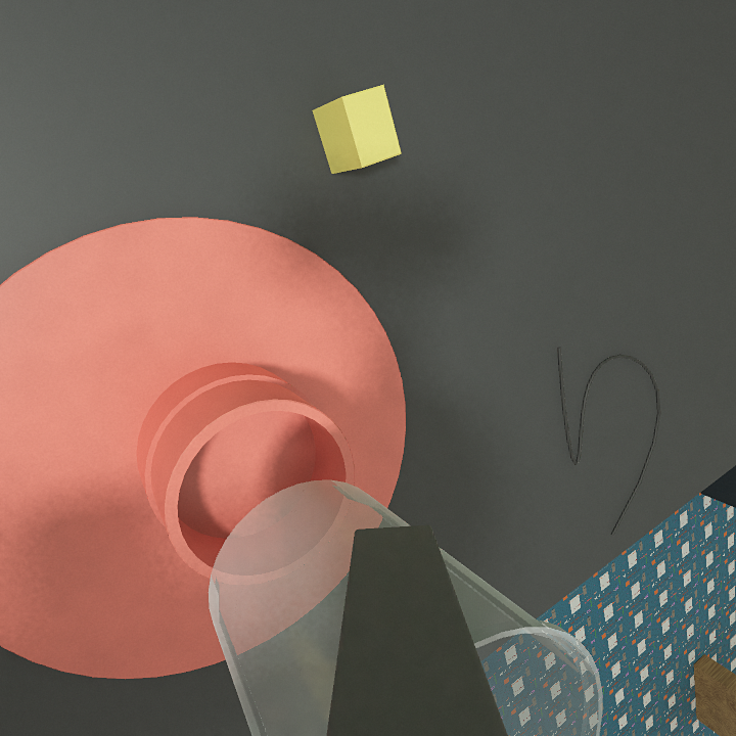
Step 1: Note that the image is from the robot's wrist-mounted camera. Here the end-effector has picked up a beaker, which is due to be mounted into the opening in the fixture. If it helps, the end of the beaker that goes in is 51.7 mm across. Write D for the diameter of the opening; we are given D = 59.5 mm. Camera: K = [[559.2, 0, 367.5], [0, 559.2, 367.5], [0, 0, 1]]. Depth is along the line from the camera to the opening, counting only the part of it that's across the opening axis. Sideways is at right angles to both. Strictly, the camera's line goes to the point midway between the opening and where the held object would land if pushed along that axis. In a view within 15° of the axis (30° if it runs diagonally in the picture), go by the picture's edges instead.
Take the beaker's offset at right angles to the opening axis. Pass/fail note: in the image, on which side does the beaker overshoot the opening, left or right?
Left
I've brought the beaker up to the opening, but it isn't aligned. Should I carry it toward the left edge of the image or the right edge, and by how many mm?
The right edge, 4.8 mm
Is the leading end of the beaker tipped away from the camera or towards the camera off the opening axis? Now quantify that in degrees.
0°
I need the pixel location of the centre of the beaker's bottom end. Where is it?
[307, 572]
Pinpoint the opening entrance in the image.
[267, 494]
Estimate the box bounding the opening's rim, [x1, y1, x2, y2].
[177, 410, 345, 575]
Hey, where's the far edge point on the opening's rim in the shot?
[310, 550]
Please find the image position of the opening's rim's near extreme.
[219, 431]
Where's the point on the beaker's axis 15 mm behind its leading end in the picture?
[331, 604]
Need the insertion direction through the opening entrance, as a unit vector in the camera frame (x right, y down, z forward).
[-0.48, -0.21, 0.85]
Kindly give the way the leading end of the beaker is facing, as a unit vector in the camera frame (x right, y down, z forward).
[-0.48, -0.21, 0.85]
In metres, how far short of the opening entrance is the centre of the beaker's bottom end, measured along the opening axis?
0.0474 m
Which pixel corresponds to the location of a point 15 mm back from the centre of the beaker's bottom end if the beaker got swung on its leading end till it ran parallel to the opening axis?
[331, 604]
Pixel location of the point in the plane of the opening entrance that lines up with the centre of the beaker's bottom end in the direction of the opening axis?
[252, 499]
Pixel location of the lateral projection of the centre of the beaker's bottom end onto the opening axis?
[325, 565]
